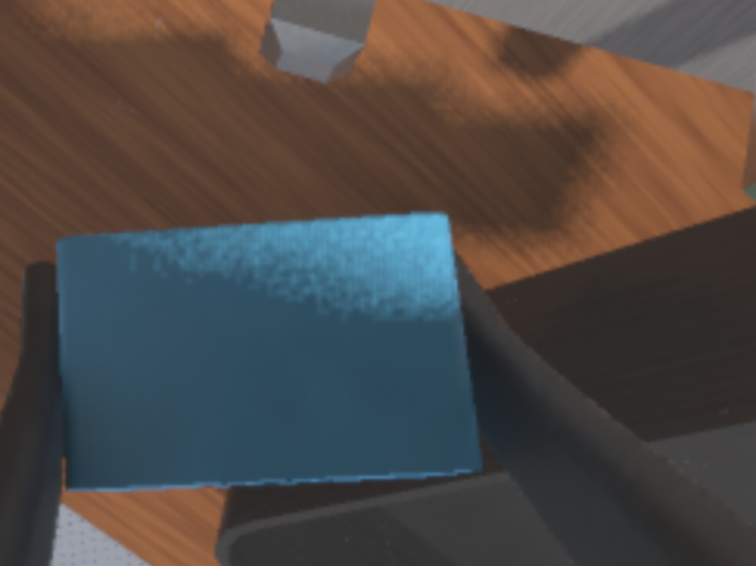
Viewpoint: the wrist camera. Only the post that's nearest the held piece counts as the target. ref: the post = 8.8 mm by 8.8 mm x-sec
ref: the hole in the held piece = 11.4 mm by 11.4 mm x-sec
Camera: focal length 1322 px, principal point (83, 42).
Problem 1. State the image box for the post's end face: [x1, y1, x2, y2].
[275, 50, 334, 82]

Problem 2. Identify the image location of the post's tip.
(304, 67)

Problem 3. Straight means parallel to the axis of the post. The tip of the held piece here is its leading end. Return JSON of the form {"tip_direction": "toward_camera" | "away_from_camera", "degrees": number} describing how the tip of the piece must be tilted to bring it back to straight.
{"tip_direction": "away_from_camera", "degrees": 2.7}

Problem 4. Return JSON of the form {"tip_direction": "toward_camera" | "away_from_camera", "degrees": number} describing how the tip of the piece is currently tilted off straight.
{"tip_direction": "toward_camera", "degrees": 2.7}

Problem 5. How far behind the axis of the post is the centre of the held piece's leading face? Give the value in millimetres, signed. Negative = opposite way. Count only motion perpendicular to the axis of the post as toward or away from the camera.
4.2

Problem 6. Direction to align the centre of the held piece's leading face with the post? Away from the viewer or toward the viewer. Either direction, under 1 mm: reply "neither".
Toward

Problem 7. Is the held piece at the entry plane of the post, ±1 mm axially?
No

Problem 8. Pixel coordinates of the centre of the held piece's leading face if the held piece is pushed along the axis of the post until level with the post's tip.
(295, 81)

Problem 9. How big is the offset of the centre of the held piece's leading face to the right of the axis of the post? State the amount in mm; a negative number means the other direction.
-0.4

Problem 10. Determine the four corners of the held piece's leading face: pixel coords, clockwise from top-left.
(53, 236), (450, 210), (403, 273), (93, 292)

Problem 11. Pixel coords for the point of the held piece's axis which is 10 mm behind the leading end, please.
(257, 369)

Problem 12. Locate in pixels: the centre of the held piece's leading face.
(248, 257)

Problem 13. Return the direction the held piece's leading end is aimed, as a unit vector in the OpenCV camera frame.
[-0.04, -0.94, 0.33]

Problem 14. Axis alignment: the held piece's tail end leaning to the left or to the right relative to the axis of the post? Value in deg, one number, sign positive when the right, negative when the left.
19.7

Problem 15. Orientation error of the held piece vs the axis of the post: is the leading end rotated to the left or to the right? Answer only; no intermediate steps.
Left

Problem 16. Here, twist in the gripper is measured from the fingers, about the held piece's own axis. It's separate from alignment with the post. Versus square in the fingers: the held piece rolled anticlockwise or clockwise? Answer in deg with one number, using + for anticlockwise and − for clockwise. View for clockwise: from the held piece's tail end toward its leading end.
6.3

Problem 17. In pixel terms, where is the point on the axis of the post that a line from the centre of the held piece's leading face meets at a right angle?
(255, 248)

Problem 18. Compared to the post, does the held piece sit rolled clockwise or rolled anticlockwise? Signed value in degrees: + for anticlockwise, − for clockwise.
6.3

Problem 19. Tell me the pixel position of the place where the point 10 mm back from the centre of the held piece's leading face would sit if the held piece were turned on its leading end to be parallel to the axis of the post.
(219, 363)

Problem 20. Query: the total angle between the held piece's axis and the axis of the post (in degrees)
19.9
